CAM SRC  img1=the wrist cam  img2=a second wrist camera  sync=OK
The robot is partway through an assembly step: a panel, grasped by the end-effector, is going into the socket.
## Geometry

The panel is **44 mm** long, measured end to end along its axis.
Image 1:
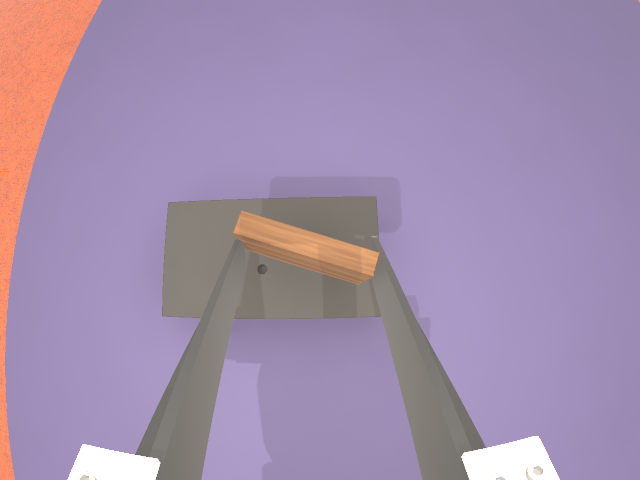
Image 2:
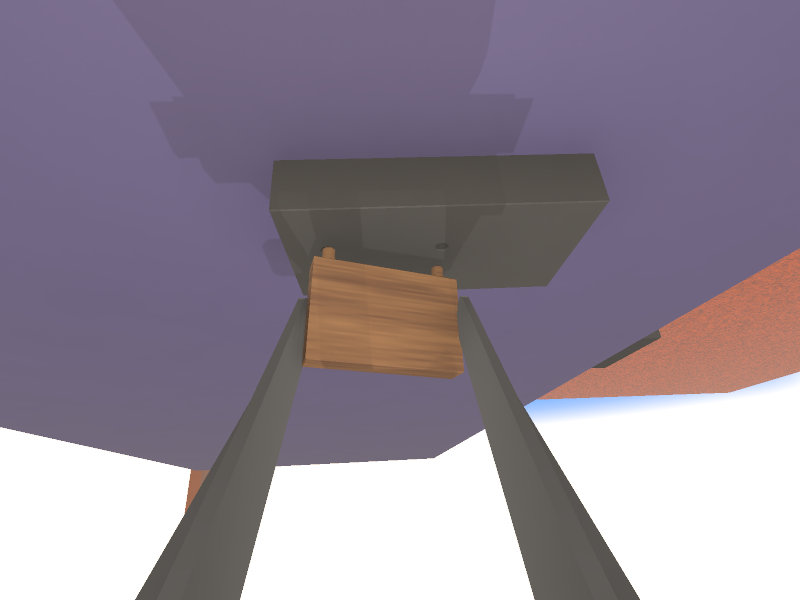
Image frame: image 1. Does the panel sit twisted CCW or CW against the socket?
It sits twisted 18° CW.

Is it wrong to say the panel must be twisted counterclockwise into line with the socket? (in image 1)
No

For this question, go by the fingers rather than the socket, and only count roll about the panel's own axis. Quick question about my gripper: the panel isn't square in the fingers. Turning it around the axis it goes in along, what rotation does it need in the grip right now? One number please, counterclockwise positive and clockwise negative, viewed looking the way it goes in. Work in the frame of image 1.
18°

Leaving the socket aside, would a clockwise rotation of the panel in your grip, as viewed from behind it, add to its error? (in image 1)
Yes

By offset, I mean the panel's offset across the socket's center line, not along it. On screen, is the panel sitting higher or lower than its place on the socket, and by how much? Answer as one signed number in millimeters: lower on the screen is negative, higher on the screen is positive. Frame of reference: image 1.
+3.6 mm

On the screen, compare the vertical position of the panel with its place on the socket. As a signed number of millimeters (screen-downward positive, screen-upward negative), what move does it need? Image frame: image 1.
+3.6 mm

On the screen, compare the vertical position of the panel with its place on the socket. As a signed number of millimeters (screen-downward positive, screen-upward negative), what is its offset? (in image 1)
-3.6 mm

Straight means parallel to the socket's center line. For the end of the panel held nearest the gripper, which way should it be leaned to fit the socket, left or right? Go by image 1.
left

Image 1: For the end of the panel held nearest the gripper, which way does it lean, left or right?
right

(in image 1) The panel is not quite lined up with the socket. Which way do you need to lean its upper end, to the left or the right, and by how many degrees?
To the left, 2°
